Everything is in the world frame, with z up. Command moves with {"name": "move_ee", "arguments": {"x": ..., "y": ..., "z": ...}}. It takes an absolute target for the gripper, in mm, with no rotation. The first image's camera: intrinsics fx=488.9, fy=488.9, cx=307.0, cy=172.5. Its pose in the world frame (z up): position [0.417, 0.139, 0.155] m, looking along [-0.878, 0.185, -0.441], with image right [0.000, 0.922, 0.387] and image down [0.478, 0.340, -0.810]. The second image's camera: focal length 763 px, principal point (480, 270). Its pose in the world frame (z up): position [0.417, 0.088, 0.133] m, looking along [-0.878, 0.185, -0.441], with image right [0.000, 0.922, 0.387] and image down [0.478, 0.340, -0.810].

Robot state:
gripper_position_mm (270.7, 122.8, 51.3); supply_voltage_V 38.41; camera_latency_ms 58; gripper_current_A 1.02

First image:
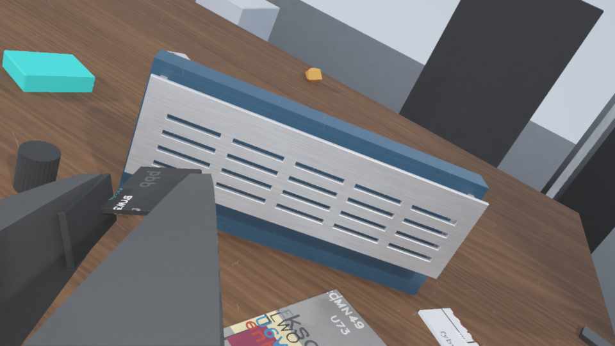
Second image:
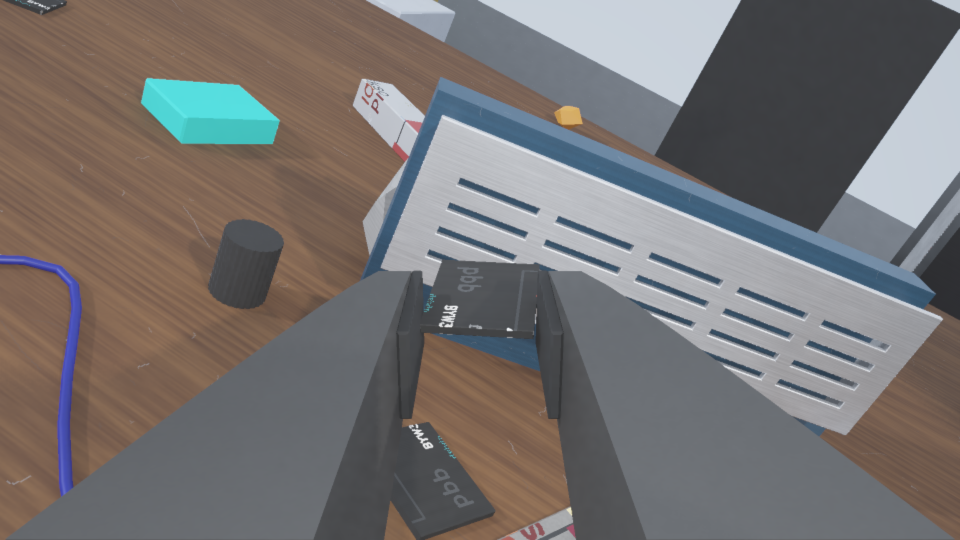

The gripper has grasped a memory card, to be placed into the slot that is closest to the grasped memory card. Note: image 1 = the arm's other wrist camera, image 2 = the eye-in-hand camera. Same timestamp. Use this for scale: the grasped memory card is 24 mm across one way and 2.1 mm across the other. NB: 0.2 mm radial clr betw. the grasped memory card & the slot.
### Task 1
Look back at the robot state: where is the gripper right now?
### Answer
(270.7, 122.8, 51.3)
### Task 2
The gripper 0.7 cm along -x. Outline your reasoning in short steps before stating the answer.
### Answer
Now at (270.7, 122.8, 51.3)
Move by (-7.0, 0.0, 0.0)
x: 270.7 - 7.0 = 263.7
y: 122.8 + 0.0 = 122.8
z: 51.3 + 0.0 = 51.3
So: {"name": "move_ee", "arguments": {"x": 263.7, "y": 122.8, "z": 51.3}}
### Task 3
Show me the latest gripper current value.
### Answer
1.02 A
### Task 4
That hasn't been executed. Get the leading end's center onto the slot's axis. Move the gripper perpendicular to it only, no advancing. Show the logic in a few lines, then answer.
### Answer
Now at (270.7, 122.8, 51.3)
Move by (0.0, 0.7, -2.7)
x: 270.7 + 0.0 = 270.7
y: 122.8 + 0.7 = 123.5
z: 51.3 - 2.7 = 48.6
So: {"name": "move_ee", "arguments": {"x": 270.7, "y": 123.5, "z": 48.6}}
